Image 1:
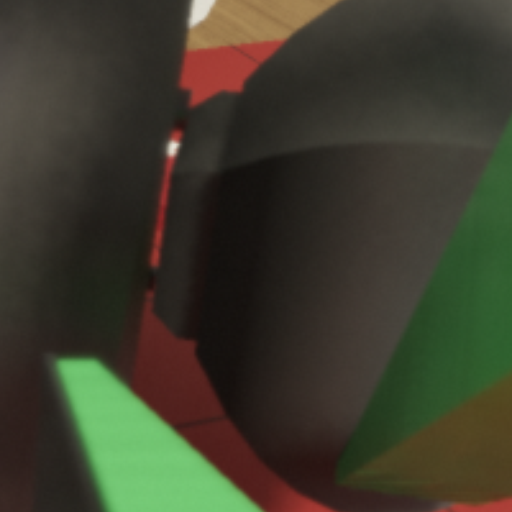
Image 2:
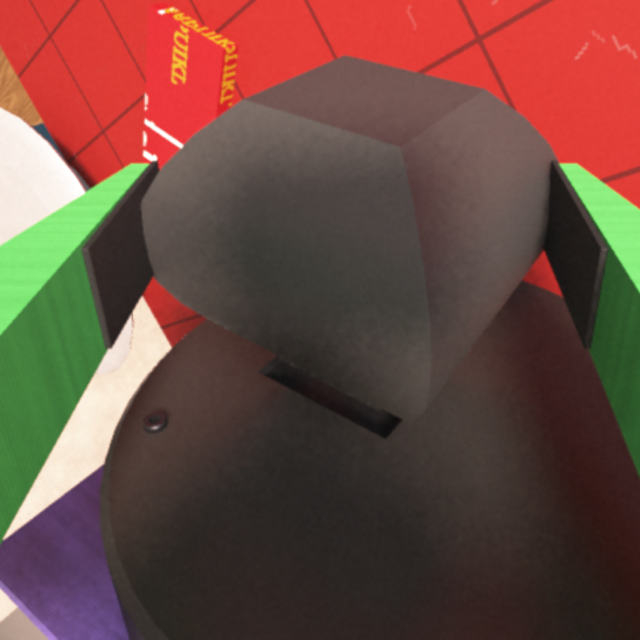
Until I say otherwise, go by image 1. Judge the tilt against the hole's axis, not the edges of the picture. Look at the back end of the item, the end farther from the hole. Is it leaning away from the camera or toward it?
Toward it

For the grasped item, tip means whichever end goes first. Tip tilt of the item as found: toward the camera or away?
As found, the tip is tilted 4° away from the camera.

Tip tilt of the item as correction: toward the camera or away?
As correction, the tip should be tilted 4° toward the camera.

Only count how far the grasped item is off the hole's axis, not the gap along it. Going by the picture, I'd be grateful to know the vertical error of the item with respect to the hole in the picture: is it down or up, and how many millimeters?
Up, 1.0 mm

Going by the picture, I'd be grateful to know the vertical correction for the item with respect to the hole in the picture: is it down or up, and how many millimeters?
Down, 1.0 mm

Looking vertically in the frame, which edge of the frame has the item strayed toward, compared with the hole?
The top edge
